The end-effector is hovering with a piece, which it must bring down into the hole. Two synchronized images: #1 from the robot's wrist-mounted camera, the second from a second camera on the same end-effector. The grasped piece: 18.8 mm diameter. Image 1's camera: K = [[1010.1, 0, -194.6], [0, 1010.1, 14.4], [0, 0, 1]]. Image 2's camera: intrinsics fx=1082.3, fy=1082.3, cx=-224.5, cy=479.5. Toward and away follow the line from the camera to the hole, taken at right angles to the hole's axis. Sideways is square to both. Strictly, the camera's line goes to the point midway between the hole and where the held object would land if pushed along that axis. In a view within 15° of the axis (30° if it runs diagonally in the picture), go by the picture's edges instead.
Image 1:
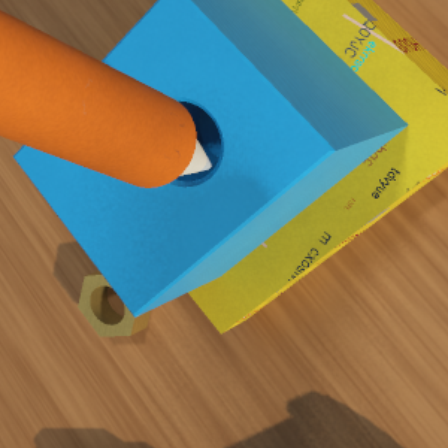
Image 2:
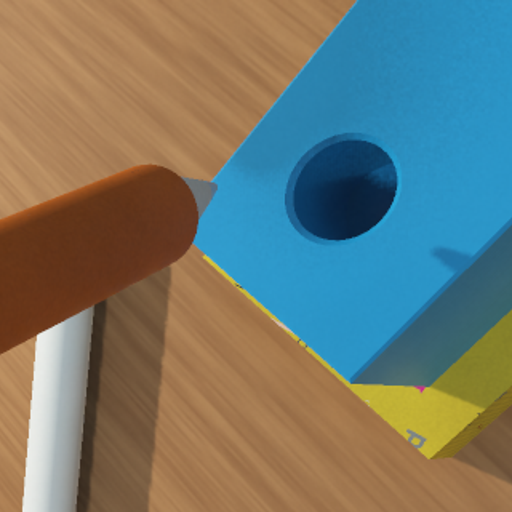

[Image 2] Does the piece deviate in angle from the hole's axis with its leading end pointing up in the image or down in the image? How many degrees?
up, 18°
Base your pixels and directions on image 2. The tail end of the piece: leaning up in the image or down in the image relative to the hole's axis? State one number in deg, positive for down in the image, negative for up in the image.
18
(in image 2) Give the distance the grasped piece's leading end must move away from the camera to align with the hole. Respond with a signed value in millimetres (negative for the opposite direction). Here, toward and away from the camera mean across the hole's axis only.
-14.9
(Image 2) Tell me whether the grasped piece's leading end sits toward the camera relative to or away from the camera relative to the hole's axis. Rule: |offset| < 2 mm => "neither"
away
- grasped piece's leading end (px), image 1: (207, 165)
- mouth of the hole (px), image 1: (179, 141)
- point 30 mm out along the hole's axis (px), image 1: (112, 159)
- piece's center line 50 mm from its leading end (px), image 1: (88, 113)
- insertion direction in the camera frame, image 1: [0.74, -0.05, 0.67]
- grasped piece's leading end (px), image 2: (213, 187)
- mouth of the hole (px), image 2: (341, 189)
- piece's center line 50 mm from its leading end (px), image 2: (78, 249)
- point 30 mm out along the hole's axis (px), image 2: (276, 166)
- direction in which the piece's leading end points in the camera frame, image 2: [0.70, -0.37, 0.61]
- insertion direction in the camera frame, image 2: [0.74, -0.05, 0.67]
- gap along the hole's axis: 19.8 mm
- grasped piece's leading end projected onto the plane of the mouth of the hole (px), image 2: (257, 200)
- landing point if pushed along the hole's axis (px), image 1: (247, 152)
